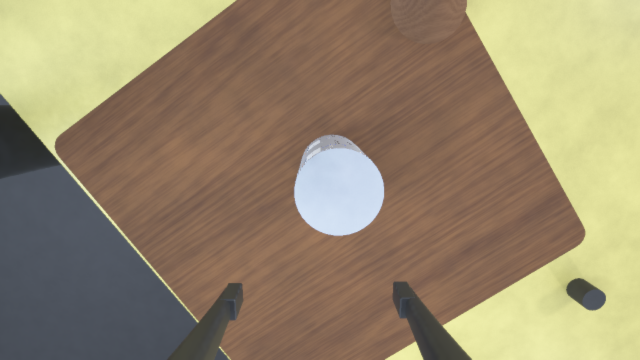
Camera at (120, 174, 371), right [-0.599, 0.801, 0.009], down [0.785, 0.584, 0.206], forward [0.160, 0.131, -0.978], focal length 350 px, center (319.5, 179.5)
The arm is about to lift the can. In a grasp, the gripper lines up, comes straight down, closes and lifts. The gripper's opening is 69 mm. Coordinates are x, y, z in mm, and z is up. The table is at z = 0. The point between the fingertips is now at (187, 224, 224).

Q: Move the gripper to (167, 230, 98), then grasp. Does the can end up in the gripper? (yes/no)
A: yes
